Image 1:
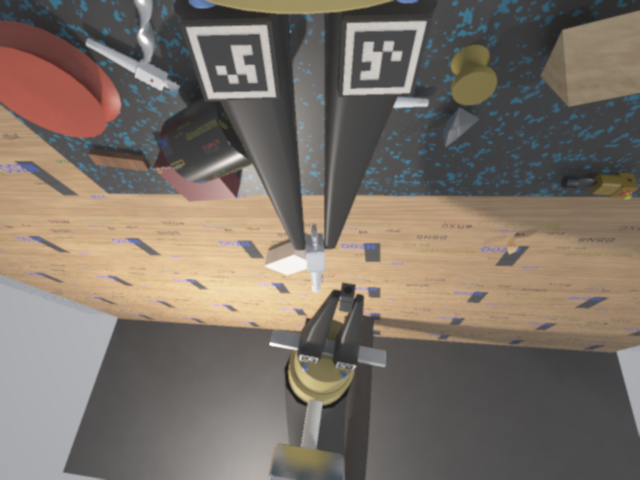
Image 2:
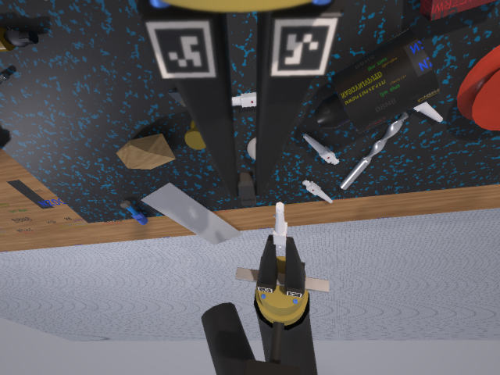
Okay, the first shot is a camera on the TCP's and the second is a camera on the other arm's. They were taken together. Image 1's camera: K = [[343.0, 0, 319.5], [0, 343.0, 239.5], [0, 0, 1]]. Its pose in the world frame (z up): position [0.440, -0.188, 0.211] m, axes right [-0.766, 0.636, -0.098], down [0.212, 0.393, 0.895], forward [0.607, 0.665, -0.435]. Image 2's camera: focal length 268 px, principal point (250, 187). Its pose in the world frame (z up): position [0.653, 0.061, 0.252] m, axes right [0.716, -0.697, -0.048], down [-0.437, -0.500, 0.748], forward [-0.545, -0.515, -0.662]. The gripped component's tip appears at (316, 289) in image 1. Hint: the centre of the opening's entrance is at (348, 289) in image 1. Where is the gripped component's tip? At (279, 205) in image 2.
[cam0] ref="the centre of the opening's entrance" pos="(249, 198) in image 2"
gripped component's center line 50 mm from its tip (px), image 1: (314, 244)
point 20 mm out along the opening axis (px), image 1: (350, 273)
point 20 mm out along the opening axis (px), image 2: (252, 213)
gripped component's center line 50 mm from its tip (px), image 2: (280, 238)
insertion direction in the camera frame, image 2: [-0.10, -0.54, -0.84]
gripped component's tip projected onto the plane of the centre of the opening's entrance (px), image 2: (279, 202)
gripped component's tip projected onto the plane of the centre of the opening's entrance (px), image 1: (316, 291)
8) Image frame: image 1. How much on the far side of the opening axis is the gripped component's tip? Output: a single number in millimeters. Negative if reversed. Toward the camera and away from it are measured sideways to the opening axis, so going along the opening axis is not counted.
-2.8
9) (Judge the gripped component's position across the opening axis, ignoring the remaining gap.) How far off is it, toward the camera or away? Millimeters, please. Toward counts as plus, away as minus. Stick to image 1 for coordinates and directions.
+2.8 mm
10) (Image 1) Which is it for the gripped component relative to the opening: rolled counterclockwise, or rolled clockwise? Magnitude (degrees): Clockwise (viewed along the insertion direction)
Unclear from this view: probably between 1 degree clockwise and 27 degrees counterclockwise. A closer look or another angle would help.
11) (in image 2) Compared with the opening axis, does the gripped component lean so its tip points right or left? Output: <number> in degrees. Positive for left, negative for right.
0
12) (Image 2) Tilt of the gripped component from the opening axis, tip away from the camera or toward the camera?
away
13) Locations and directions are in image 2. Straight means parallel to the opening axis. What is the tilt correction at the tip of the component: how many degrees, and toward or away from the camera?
2° toward the camera
